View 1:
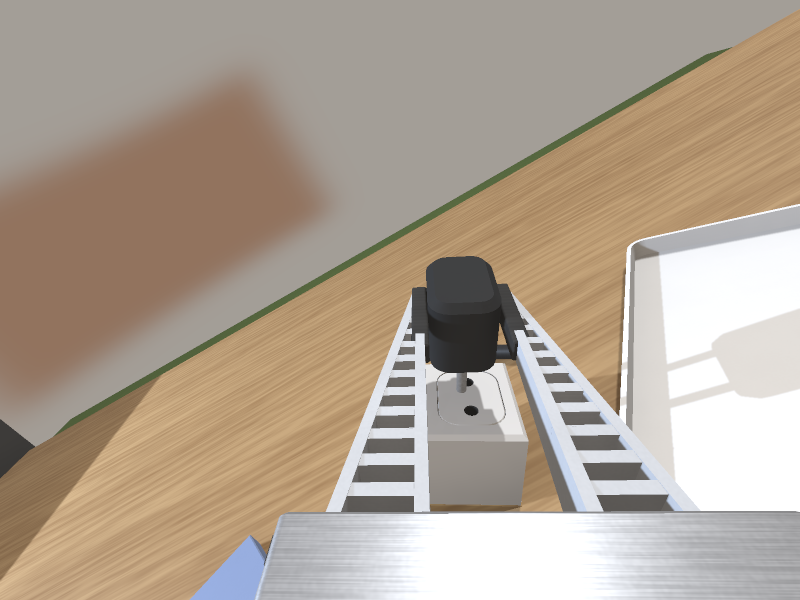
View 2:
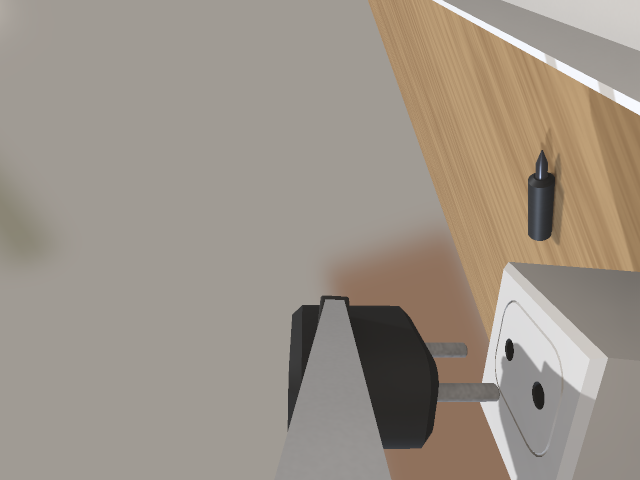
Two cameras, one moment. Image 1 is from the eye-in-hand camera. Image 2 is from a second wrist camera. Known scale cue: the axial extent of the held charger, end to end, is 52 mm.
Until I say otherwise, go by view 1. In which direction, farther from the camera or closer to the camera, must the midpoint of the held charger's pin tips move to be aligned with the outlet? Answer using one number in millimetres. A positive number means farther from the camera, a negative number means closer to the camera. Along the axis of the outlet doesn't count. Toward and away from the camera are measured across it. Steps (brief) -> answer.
View 1: leading end at [459, 373], outlet at [469, 395]
View 2: leading end at [479, 369], outlet at [522, 370]
Let g be the gap along the axis, d the offset away from view 1's camera, and s the offset to the right in view 1
s ≈ -4.6 mm
In view 1 it looks 9.5 mm out along the axis: 0.75 g + 0.66 d + 0.01 s = 9.5
In view 2 it looks 0.9 mm across the axis (down is positive): -0.63 d - 0.77 s = 0.9
Solving: g = 9.0 mm, d = 4.2 mm
Answer: -4.2
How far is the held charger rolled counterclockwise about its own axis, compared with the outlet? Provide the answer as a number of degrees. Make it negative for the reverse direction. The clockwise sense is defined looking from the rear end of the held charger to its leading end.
1
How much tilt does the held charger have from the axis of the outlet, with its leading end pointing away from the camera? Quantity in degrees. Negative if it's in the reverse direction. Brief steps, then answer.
If it were straight, the held charger would be seen about 52° from end-on
It's seen about 43° from end-on
Its rear end leans 52 - 43 = 9° closer to the camera, so its leading end points farther from the camera
Answer: 9
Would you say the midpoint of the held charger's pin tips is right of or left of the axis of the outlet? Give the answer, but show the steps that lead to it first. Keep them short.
Leading end at [459, 373], outlet at [469, 395]
Gap along the axis ≈ 8.9 mm
Pushed straight in, it lands at [459, 388]
Its miss has a component of 10.1 px left
Scale that way ≈ 2.21 px/mm
Offset = 10.1 / 2.21 = 4.6 mm
Answer: Left
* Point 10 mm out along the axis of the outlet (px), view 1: [469, 378]
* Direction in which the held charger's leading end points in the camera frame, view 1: [0.08, 0.80, 0.59]
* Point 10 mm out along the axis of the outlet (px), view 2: [482, 366]
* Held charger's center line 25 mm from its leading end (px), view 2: [390, 369]
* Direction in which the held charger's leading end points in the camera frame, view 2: [1.00, 0.02, 0.07]
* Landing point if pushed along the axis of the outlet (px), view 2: [512, 372]
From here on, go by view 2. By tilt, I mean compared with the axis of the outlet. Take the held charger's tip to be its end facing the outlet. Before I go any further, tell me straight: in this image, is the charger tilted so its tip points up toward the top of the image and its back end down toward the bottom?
Yes
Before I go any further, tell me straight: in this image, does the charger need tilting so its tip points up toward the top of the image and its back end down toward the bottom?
No
